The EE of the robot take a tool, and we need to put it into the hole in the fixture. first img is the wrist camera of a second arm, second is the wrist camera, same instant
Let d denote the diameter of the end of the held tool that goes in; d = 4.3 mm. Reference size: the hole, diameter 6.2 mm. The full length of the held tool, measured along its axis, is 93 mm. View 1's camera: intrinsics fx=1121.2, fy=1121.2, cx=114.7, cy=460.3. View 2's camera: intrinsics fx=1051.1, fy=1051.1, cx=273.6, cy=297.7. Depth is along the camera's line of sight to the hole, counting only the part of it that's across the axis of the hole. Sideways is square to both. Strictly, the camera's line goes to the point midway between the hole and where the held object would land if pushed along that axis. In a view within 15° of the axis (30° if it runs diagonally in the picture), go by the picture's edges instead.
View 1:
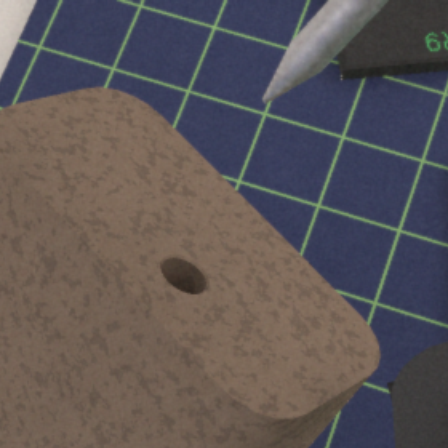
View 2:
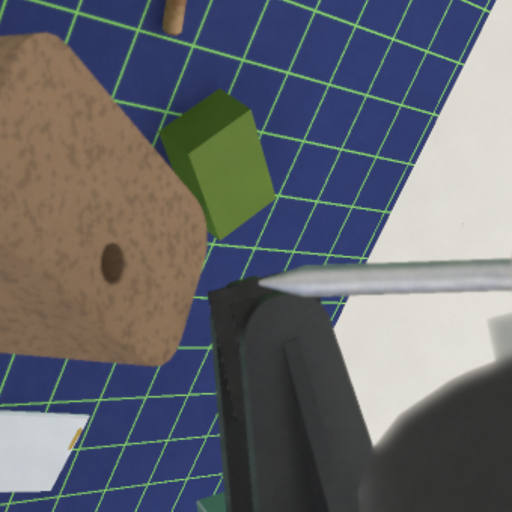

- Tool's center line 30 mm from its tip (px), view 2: (482, 275)
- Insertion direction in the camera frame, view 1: [-0.38, 0.58, 0.72]
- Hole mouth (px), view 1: (184, 274)
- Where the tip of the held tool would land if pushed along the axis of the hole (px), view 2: (103, 275)

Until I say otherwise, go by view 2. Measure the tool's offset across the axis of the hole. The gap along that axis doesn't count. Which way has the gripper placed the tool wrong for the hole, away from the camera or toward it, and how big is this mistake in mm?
Toward the camera, 2.5 mm.

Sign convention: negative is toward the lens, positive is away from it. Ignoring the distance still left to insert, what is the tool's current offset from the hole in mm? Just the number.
-2.5
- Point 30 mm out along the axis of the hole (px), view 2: (295, 270)
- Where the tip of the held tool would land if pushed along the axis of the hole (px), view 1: (163, 272)

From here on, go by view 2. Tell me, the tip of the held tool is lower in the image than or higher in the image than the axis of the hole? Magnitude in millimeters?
Lower, 1.9 mm

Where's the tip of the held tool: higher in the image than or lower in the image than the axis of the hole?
Lower
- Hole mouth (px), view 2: (114, 263)

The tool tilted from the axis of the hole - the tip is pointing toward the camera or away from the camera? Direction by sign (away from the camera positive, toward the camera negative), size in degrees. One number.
-12

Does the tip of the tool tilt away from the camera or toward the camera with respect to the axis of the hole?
Toward
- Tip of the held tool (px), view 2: (259, 282)
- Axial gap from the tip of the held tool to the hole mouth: 25.9 mm
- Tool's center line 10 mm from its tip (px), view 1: (330, 30)
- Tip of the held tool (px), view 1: (264, 101)

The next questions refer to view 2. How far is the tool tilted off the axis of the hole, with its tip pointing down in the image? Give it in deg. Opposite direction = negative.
+4

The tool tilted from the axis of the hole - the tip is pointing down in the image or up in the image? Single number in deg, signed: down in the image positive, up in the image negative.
+4
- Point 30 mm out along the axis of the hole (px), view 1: (307, 73)
